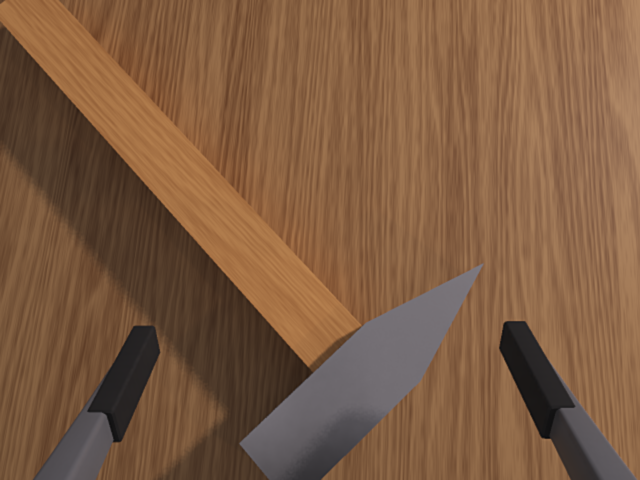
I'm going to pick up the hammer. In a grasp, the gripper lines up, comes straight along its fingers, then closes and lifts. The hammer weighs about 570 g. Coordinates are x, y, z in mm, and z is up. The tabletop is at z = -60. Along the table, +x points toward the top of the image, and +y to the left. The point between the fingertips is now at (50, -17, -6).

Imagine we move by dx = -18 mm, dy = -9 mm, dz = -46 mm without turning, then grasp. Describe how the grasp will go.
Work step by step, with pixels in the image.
Open fingertips: (217, 388) and (489, 385)
Their height above the table: 9 mm
Way in: clear.
The fingers overlap it by 28 mm from their tips.
Width at the pads: 59 mm
Once gripped, the pads press on it head-on.
Weight: about 570 g
Center of mass: (332, 356)
The pads can hold that.
Answer: It's held firmly, and lifts cleanly.

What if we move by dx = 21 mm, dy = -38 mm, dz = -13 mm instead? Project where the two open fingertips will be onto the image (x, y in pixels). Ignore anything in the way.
(286, 276) and (596, 272)

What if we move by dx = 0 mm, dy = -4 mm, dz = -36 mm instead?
(199, 341) and (479, 338)

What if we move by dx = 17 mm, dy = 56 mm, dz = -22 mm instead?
(29, 292) and (321, 288)

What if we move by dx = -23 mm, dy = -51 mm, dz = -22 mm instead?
(321, 410) and (634, 407)

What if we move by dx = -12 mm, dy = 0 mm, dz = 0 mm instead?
(155, 377) and (503, 374)

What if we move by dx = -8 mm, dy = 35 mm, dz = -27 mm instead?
(83, 364) and (377, 361)
